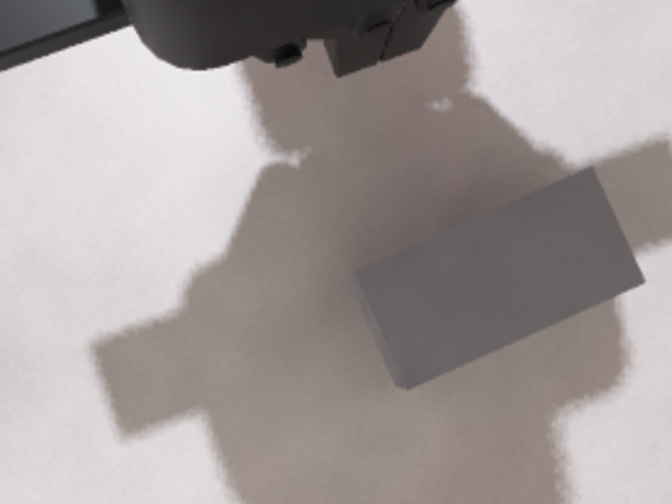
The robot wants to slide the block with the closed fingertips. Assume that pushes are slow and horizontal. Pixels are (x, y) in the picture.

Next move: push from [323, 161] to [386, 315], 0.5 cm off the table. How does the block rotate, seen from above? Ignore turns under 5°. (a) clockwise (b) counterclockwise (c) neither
b
